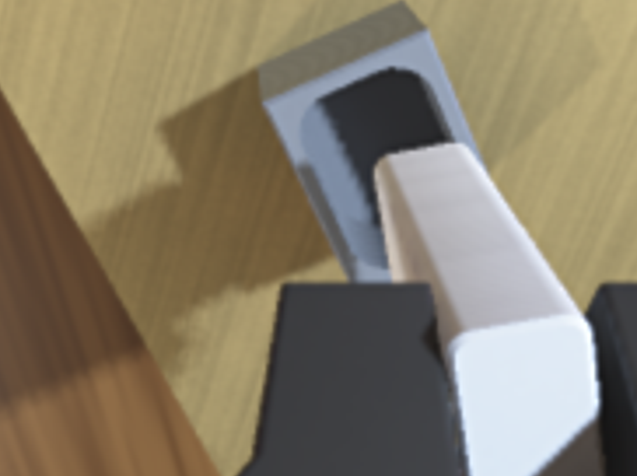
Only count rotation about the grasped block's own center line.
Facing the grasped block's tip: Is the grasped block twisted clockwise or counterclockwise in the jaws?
clockwise
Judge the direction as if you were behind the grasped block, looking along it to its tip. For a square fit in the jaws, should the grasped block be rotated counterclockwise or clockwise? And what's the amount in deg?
12 deg clockwise
